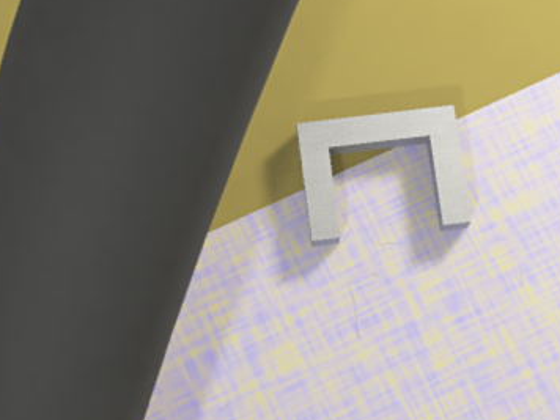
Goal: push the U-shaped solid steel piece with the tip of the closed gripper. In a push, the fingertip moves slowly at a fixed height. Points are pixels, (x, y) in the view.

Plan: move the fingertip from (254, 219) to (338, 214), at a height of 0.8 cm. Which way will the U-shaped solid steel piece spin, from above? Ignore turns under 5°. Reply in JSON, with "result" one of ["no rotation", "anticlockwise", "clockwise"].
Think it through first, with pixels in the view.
In the view, it goes mostly right.
The center of mass is at (380, 162).
The push's line passes below the center of mass.
Pushing right, below the center of mass, turns it counterclockwise.
Answer: {"result": "anticlockwise"}
